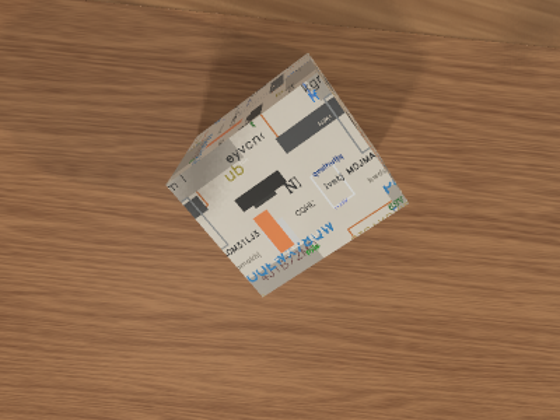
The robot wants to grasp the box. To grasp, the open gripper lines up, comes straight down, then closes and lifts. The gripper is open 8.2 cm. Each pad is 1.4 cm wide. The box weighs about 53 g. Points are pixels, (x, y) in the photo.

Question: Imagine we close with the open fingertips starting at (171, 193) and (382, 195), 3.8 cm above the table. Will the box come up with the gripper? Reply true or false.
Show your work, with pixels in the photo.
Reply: Way in: a finger hits the box at (398, 207).
Answer: false
